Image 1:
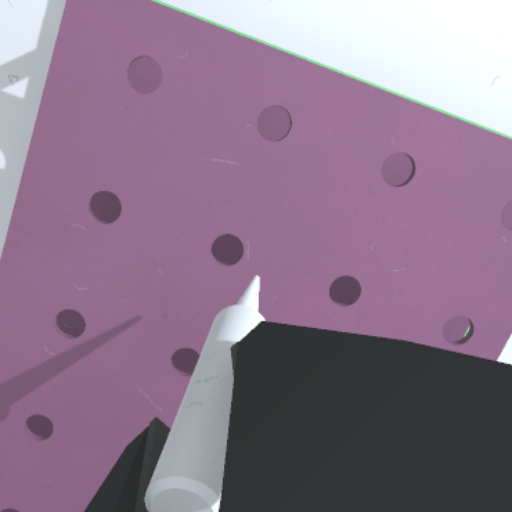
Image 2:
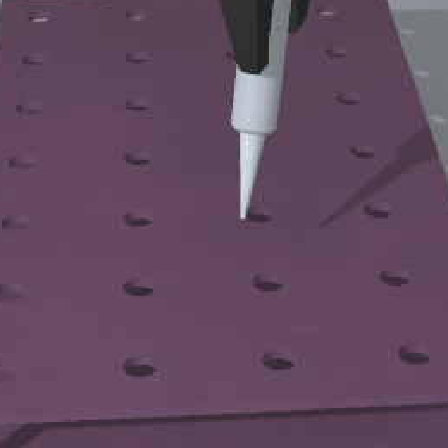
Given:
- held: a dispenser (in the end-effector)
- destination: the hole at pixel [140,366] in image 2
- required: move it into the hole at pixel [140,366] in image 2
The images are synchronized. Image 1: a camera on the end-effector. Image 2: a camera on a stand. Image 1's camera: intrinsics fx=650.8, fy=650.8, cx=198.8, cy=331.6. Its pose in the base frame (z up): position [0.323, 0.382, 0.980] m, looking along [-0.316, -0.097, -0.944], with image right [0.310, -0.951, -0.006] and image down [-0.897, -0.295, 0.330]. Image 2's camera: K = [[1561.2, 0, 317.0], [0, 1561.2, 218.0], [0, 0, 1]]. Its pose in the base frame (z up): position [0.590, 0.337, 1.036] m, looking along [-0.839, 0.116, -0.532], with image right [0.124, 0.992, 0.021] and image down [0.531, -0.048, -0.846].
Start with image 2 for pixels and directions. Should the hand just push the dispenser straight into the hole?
Not yet. Tilt the dispenser's back end 7° to the left and 15° nearer to the camera, pivoting on its tip. Move the dispenser 23.2 mm to the left and 30.3 mm nearer to the camera. Then slide it straight in.
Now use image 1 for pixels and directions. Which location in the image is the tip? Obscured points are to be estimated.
(256, 278)
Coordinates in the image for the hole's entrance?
(398, 169)
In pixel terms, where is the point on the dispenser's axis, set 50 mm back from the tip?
(208, 430)
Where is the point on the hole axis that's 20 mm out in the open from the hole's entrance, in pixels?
(427, 179)
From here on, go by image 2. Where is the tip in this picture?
(242, 218)
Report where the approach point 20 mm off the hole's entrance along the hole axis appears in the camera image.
(136, 289)
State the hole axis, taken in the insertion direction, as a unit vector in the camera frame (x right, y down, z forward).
[-0.02, 0.85, 0.53]
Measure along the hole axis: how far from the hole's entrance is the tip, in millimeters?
17.6 mm
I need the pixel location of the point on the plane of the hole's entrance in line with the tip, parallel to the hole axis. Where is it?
(243, 282)
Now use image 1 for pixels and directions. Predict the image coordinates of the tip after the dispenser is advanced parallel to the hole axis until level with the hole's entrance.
(250, 259)
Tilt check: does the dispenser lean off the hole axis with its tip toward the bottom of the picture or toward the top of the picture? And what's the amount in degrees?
up, 12°
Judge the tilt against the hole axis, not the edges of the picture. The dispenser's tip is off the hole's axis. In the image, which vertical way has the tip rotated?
Up
